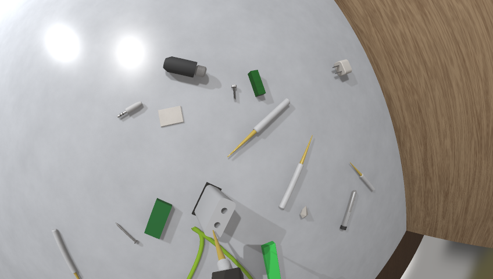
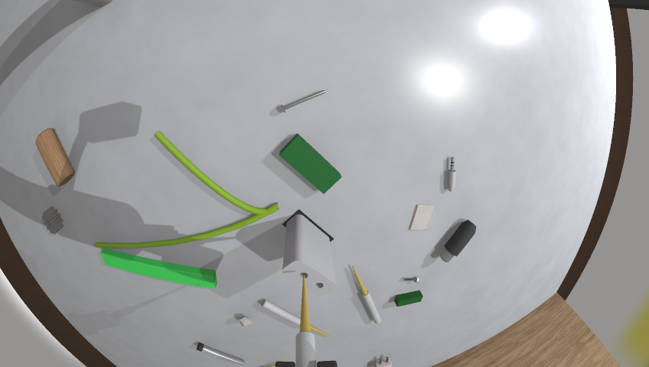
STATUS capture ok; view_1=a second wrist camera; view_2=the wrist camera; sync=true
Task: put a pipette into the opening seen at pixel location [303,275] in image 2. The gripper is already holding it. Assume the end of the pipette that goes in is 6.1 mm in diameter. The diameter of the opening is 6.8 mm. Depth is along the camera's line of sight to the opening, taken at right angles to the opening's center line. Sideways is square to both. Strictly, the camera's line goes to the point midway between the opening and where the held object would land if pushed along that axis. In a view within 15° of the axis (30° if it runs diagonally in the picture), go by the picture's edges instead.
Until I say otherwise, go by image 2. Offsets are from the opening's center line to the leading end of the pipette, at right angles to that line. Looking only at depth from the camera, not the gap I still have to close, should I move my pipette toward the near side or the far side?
Toward the far side.

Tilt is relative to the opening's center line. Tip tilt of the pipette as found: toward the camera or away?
As found, the tip is tilted 7° away from the camera.

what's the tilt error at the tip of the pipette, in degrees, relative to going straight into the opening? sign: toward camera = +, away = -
-7°
